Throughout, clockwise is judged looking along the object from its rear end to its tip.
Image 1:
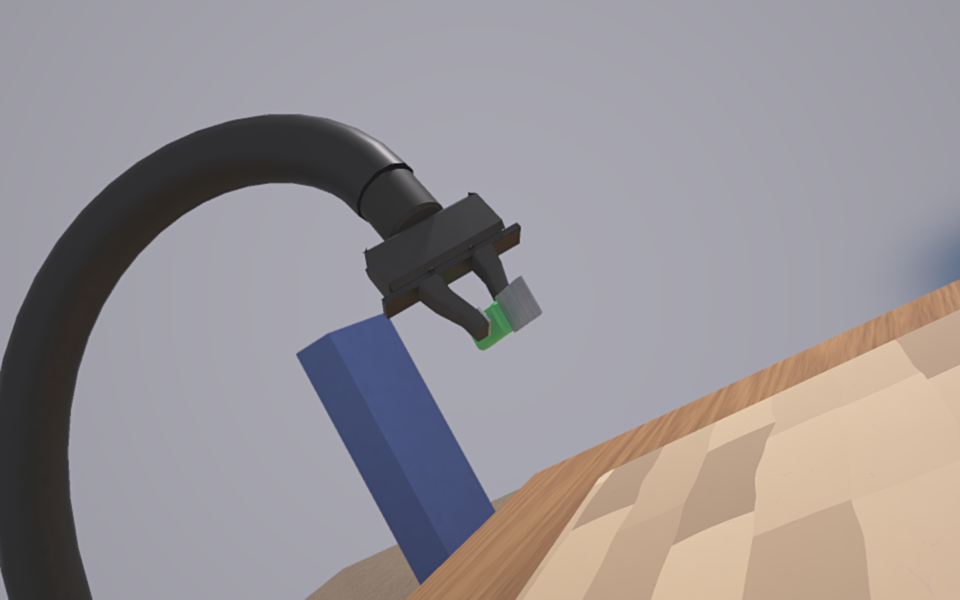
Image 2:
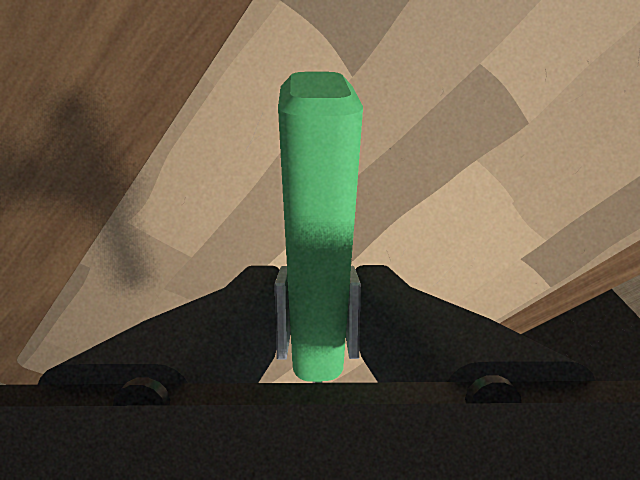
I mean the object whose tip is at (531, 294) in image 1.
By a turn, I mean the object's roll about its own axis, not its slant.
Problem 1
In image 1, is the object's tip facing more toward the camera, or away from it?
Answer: toward
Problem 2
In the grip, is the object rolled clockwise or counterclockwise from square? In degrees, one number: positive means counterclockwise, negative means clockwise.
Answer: 3
